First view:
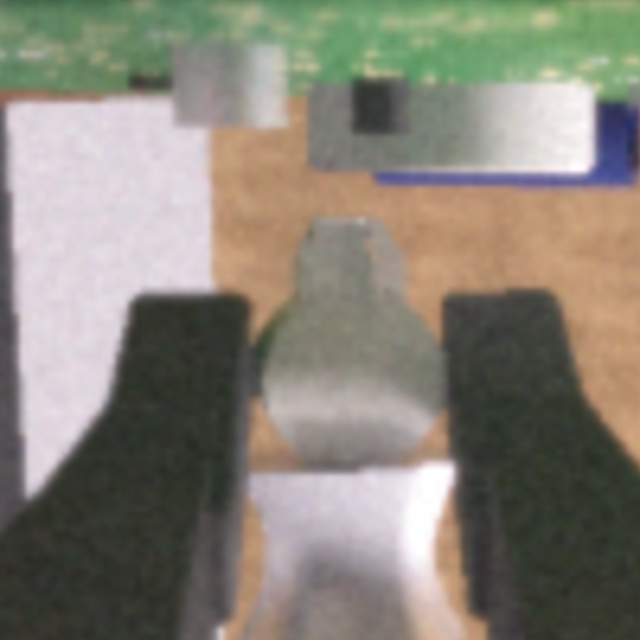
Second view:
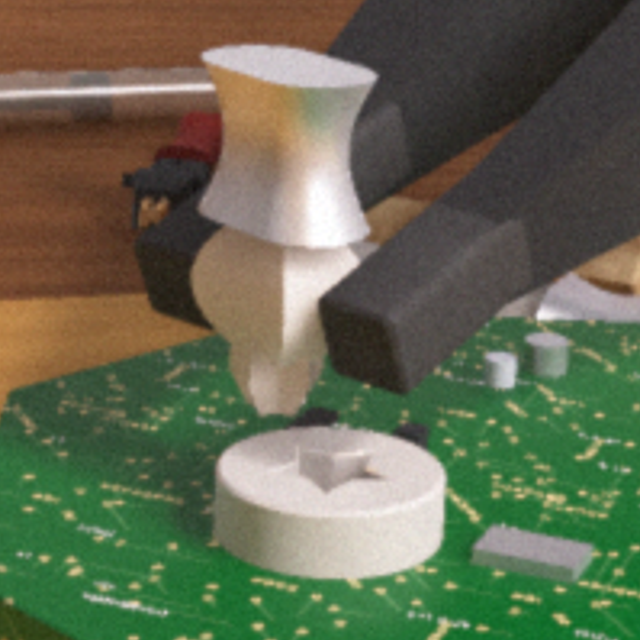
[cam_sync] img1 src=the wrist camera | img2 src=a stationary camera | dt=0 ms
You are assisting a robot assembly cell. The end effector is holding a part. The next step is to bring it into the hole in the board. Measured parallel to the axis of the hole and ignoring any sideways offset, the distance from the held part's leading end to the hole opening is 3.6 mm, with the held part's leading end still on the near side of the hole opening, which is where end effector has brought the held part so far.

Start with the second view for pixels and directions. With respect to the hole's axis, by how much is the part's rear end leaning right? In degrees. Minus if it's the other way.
0
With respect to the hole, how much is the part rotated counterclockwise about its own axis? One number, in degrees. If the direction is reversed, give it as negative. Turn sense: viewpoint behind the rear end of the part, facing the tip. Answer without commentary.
-28
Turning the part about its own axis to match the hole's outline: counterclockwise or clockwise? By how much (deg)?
28 deg counterclockwise
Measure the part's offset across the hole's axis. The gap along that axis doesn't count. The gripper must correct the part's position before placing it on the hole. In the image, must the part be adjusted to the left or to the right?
To the right
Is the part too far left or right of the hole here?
left
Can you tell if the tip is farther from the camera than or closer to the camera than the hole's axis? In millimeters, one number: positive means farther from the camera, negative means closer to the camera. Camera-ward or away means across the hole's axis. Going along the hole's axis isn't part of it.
+6.2
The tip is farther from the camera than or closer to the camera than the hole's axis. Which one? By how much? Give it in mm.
6.2 mm farther
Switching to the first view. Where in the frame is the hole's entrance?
[449, 171]
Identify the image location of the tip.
[345, 218]
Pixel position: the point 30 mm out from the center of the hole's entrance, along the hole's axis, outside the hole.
[451, 538]
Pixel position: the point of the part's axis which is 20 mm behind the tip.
[349, 467]
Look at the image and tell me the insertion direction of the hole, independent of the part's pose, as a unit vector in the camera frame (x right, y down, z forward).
[0.00, -0.98, -0.18]
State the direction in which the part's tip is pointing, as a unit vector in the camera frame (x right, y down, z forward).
[0.00, -0.98, -0.18]
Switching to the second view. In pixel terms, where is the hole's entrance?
[330, 467]
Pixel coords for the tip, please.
[275, 407]
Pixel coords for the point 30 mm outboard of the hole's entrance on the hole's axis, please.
[344, 166]
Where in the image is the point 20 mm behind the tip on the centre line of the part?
[283, 212]
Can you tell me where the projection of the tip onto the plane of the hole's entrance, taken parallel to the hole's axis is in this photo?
[274, 441]
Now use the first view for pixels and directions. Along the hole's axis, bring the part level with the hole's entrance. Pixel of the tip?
[344, 171]
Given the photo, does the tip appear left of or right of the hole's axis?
Left
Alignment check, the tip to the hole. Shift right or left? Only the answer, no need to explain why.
Right
